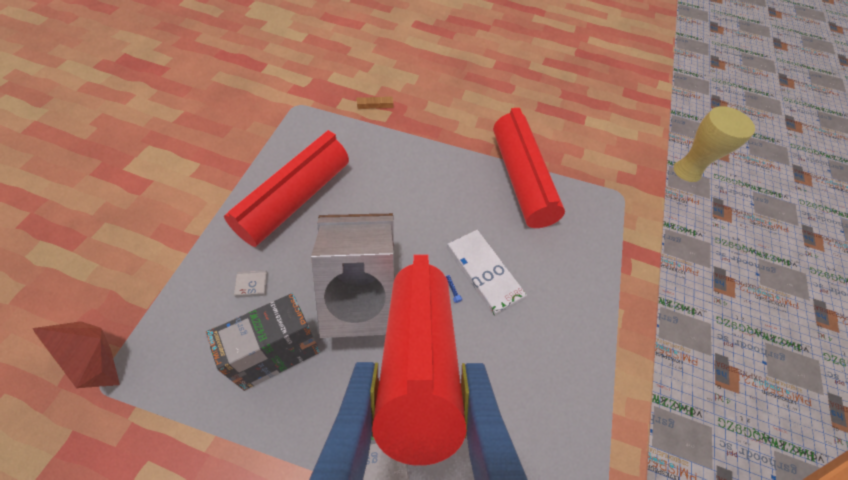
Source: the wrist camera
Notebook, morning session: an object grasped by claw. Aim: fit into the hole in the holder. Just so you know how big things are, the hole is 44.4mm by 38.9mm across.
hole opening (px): (355, 297)
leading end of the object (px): (420, 288)
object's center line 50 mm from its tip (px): (420, 333)
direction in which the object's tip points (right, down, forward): [0.00, -0.35, 0.94]
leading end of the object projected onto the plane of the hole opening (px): (419, 280)
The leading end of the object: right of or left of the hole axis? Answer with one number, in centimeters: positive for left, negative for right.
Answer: -4.12
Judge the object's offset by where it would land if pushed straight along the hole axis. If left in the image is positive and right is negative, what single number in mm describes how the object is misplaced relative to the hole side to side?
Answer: -41.2 mm
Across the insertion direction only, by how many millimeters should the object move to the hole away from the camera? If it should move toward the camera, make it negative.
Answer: +9.7 mm
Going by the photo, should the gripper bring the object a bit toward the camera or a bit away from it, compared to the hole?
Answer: A bit away from the camera, 9.7 mm.
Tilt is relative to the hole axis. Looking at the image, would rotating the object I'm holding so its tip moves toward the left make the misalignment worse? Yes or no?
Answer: No
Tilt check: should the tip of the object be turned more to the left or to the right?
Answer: left
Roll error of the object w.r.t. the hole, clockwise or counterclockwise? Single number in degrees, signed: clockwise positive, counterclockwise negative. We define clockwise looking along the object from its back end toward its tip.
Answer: 0
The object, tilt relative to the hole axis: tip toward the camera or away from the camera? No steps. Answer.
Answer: away
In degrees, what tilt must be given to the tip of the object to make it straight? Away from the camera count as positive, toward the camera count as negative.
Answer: -4°
